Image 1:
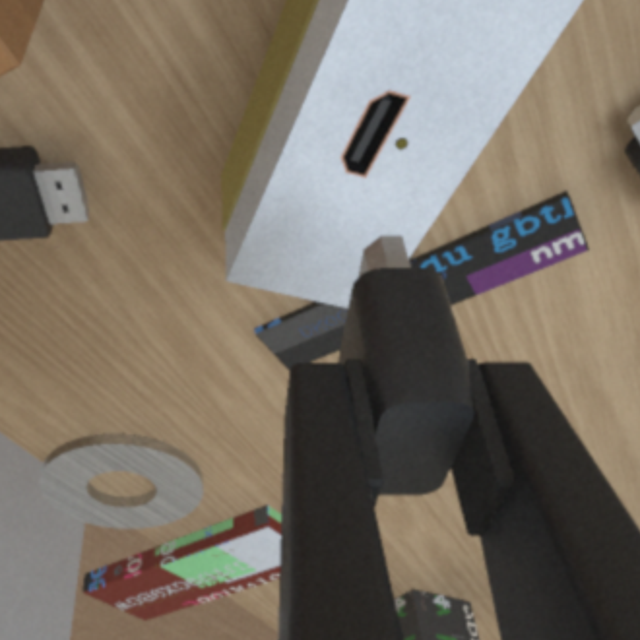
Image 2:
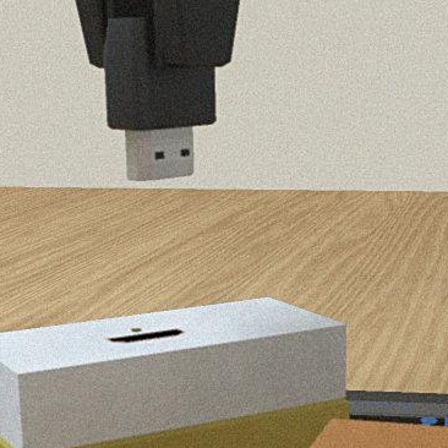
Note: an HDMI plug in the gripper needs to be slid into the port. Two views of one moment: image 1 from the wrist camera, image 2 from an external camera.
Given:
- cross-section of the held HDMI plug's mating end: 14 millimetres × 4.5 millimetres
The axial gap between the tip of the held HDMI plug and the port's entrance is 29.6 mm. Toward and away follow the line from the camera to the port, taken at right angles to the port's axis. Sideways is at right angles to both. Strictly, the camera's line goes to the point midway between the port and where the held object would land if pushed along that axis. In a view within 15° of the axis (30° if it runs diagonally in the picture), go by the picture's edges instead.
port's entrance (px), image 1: x=370, y=134
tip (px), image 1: x=374, y=276
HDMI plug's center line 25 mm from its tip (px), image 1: x=409, y=432
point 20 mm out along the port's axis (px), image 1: x=392, y=214
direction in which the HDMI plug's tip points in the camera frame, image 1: [0.01, -0.75, 0.67]
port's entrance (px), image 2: x=147, y=336
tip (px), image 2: x=164, y=177
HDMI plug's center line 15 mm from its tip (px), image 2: x=161, y=92
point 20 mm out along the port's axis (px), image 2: x=143, y=230
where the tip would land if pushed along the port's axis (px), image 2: x=170, y=336
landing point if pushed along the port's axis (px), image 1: x=346, y=149
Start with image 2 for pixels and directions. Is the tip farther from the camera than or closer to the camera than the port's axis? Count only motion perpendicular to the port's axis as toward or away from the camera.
closer
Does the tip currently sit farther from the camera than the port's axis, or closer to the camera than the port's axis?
closer
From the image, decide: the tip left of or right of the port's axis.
right
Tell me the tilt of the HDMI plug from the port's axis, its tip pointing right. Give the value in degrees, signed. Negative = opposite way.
0
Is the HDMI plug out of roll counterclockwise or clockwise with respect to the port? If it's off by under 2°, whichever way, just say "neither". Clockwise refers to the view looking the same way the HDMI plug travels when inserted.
counterclockwise
